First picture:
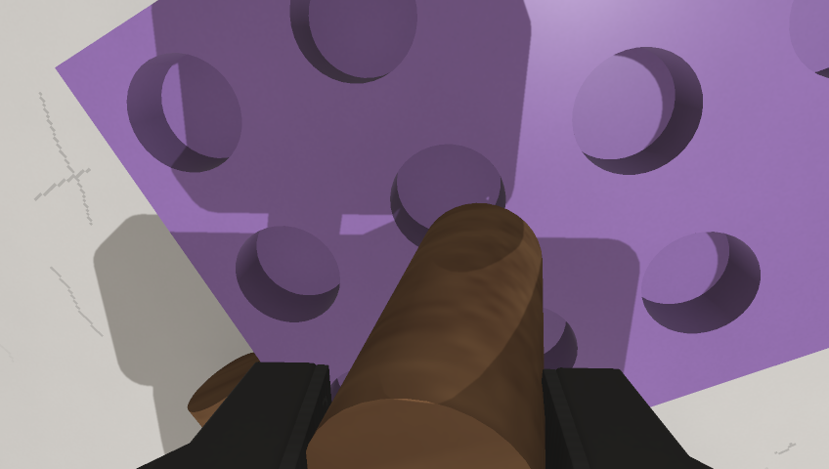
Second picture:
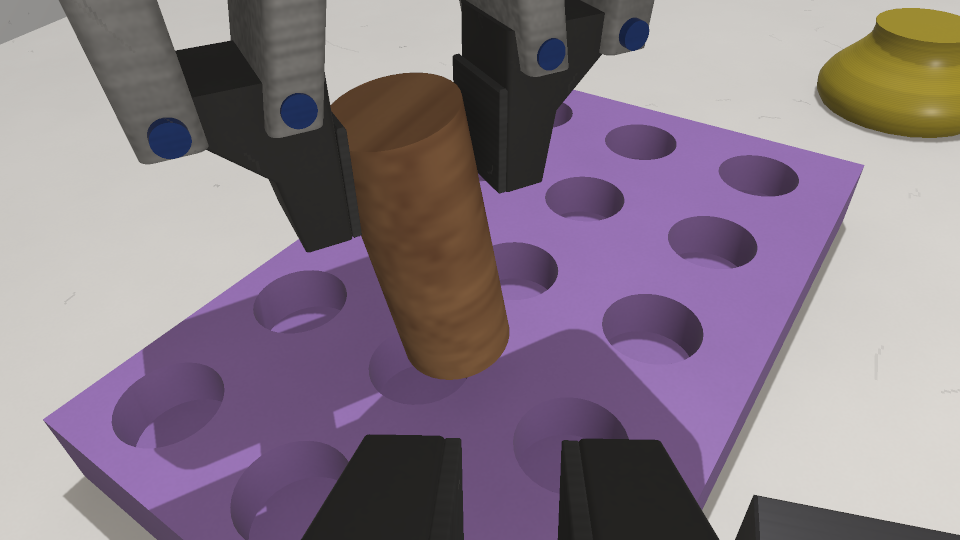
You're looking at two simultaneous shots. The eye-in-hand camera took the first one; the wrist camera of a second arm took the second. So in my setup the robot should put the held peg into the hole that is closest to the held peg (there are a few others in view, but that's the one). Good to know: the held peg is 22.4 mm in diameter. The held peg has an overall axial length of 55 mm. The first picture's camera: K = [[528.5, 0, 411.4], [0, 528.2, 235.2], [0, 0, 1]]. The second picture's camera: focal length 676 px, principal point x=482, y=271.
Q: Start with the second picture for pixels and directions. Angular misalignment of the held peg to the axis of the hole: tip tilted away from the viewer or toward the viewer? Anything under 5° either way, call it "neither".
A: neither
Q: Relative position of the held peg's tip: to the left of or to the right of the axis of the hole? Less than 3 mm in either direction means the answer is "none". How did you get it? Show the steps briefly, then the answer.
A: Tip at x=456, y=336, hole at x=420, y=363
Gap along the axis ≈ 12.3 mm
Pushed straight in, it lands at x=460, y=374
Its miss has a component of 38.3 px to the right
Scale that way ≈ 4.47 px/mm
Offset = 38.3 / 4.47 = 8.6 mm
Answer: right
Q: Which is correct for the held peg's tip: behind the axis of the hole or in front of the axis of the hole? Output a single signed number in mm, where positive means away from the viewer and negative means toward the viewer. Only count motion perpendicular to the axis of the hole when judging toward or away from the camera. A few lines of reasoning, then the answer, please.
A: The second picture: tip at x=456, y=336, hole at x=420, y=363
The first picture: tip at x=480, y=260, hole at x=447, y=201
Let g be the gap along the axis, d the offset away from the second picture's camera, and s the offset to the right in the second picture
s ≈ 8.6 mm
In the second picture it looks 4.5 mm out along the axis: 0.67 g + 0.74 d - 0.03 s = 4.5
In the first picture it looks 10.6 mm out along the axis: 0.3 g - 0.9 d + 0.31 s = 10.6
Solving: g = 12.3 mm, d = -4.7 mm
Answer: -4.7
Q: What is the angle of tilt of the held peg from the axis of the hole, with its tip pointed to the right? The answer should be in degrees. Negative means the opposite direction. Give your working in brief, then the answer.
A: Tip at x=456, y=336
50 mm back along its center line: x=398, y=135
If it were straight, that would be at x=438, y=121
The difference has a component of 41.6 px to the left
At about 6.24 px/mm, that's 41.6 / 6.24 = 6.7 mm
Its rear end leans asin(6.7 / 50) = 8° that way, so its tip points to the right
Answer: 8
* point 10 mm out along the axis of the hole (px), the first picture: x=446, y=217
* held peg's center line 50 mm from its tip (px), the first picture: x=428, y=461
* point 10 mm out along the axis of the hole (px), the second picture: x=415, y=332
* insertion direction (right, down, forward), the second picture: [0.03, 0.76, 0.65]
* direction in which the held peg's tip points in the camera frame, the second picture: [0.16, 0.70, 0.69]
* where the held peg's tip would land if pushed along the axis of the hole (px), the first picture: x=477, y=236
